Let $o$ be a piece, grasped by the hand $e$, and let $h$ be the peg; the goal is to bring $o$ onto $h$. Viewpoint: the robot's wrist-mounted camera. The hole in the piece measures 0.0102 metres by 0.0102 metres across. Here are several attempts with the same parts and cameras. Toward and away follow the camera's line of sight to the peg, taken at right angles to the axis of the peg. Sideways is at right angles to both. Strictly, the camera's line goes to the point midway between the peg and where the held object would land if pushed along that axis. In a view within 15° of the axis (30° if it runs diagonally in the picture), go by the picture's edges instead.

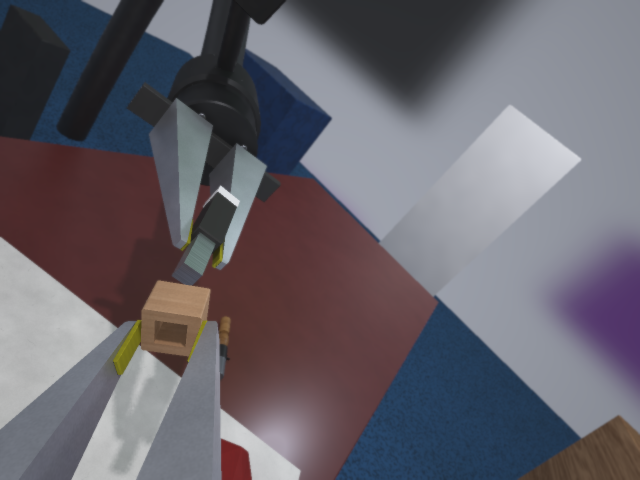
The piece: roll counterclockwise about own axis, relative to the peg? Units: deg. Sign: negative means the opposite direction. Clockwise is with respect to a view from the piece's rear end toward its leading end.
31
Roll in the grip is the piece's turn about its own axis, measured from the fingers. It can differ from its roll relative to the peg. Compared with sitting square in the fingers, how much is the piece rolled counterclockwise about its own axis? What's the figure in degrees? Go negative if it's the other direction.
-13
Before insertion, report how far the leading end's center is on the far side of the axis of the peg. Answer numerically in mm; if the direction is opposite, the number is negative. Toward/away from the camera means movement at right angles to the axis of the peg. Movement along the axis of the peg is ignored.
-2

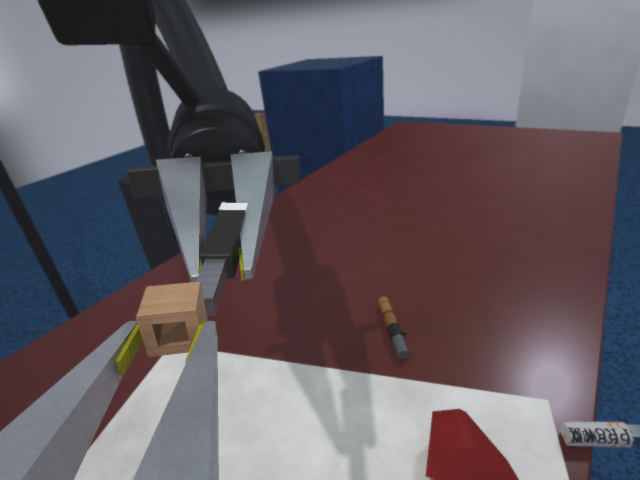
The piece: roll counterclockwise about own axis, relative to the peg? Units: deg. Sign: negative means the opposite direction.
0
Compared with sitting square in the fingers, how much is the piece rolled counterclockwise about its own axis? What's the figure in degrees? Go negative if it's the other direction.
0
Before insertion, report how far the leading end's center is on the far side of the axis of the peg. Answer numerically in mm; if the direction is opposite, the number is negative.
-2

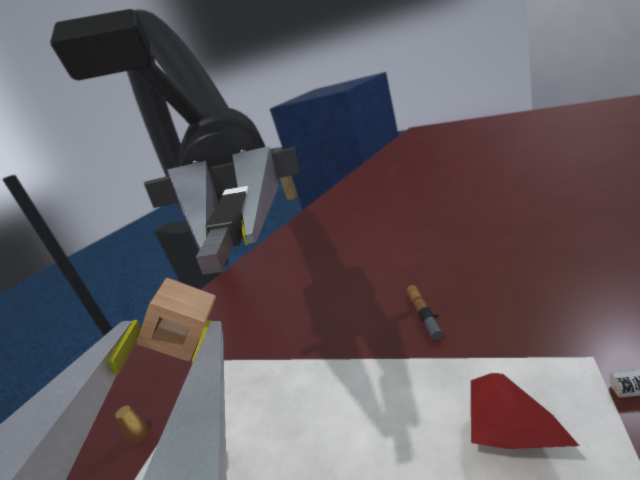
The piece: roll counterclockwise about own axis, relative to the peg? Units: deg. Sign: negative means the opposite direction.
-35
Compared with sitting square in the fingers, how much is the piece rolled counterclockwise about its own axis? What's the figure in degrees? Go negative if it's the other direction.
-25
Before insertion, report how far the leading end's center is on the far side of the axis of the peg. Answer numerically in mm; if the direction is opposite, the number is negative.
2

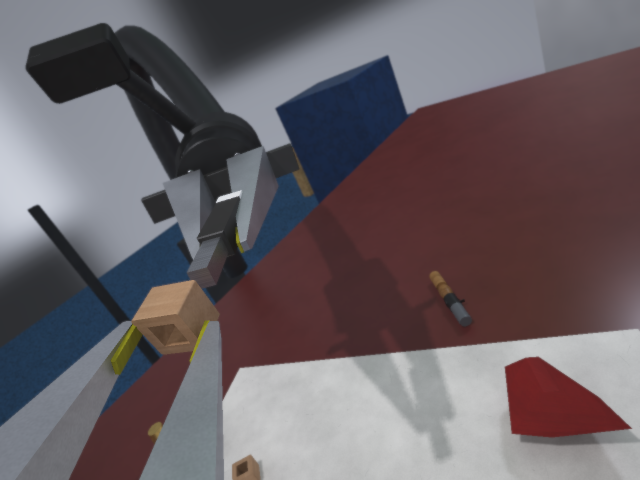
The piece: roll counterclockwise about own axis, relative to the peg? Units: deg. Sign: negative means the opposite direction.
2
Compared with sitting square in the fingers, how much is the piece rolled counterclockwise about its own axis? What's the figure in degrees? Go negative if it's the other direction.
20
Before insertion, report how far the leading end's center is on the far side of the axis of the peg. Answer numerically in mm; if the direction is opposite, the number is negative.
-1

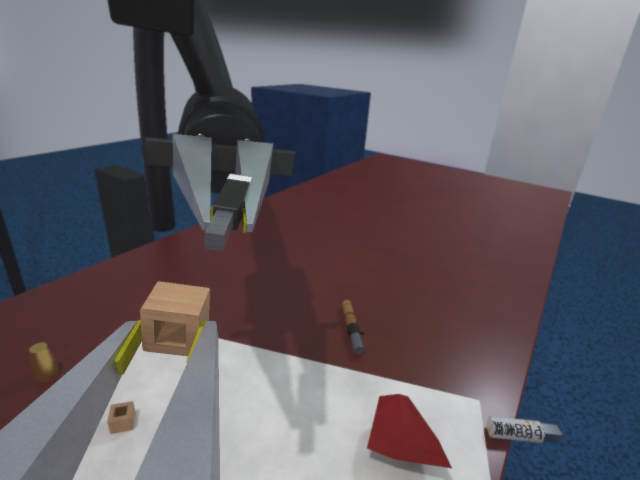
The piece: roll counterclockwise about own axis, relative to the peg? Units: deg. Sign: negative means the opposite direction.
0
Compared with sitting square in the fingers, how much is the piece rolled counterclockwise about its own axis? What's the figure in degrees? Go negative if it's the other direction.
-9
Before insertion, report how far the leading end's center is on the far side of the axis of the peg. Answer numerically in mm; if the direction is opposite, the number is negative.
0

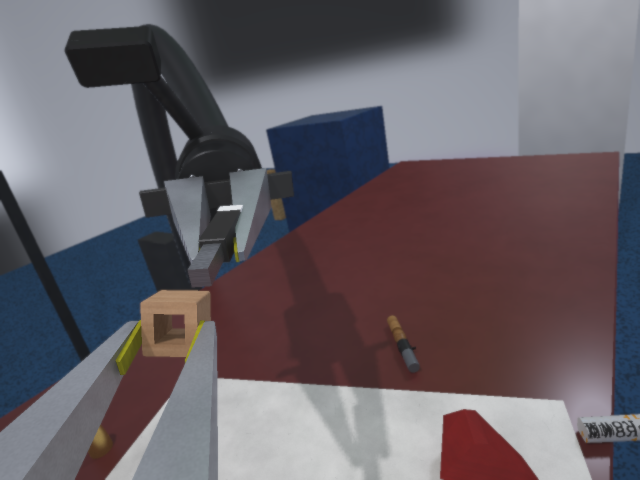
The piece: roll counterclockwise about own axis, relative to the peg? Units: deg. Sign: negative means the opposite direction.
-5
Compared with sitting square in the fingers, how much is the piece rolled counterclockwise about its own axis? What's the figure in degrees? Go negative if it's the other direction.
0
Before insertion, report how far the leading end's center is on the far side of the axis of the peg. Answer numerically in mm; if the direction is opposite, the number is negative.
-2

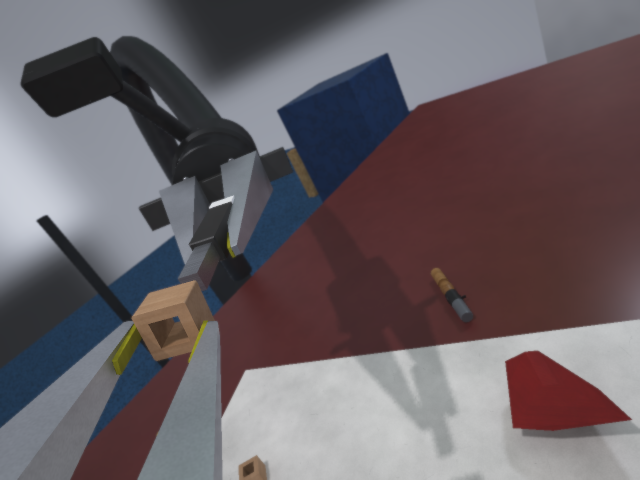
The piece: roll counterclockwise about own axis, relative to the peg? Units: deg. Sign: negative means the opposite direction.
-4
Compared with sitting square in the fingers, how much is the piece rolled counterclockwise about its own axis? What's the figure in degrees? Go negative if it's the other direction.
16
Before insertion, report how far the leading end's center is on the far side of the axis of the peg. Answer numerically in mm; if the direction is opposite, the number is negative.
-3

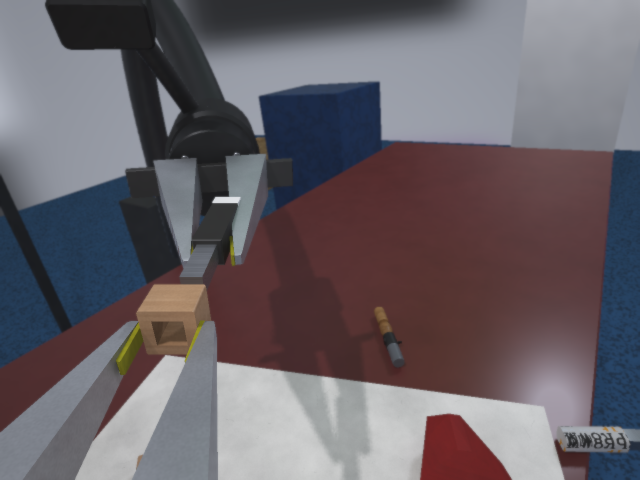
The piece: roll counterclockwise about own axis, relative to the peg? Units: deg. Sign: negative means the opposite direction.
0
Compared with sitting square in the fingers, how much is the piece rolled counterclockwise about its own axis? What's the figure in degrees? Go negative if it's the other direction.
0
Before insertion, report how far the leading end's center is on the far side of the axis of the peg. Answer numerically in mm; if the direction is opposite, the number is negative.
0
